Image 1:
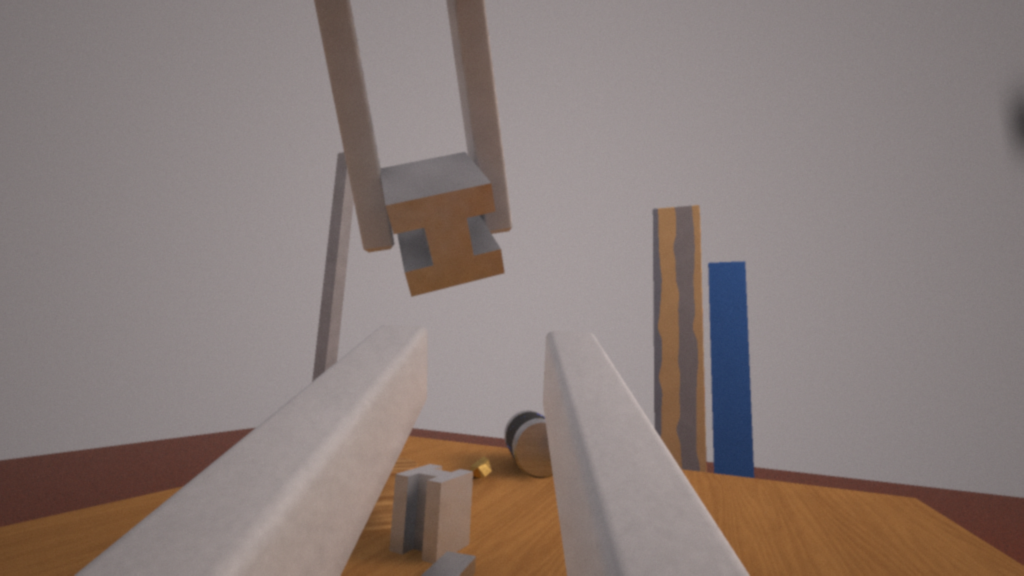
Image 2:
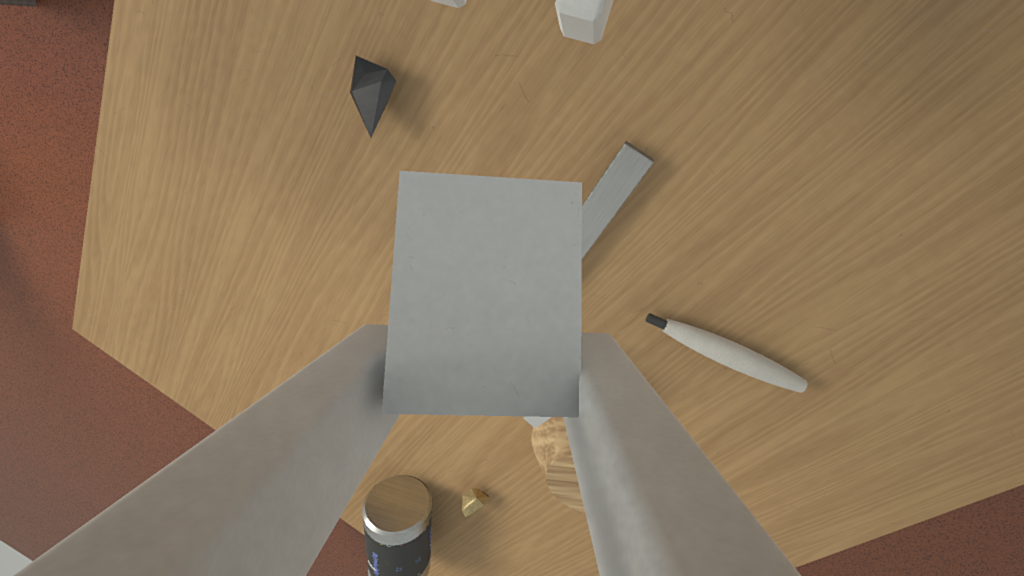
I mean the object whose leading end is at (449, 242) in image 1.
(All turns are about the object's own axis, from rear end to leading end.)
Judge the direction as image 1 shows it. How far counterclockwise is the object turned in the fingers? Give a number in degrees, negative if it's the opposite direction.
5
